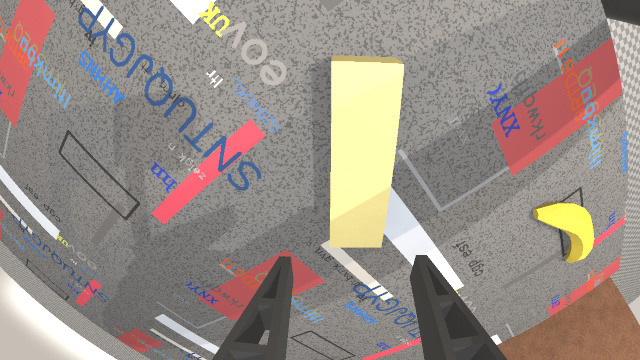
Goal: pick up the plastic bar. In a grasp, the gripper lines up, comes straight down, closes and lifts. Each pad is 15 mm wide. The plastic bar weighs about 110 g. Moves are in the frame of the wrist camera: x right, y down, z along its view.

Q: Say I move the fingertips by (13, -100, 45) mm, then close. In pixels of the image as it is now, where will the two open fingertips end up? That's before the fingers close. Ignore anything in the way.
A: (321, 73) and (408, 75)

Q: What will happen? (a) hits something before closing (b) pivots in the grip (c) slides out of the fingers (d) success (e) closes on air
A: d

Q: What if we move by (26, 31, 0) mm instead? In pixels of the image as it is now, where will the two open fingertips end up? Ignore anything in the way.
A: (350, 330) and (457, 322)

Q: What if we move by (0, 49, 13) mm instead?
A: (296, 348) and (397, 347)

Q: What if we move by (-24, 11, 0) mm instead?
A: (240, 289) and (358, 293)

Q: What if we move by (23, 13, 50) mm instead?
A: (339, 264) and (423, 261)
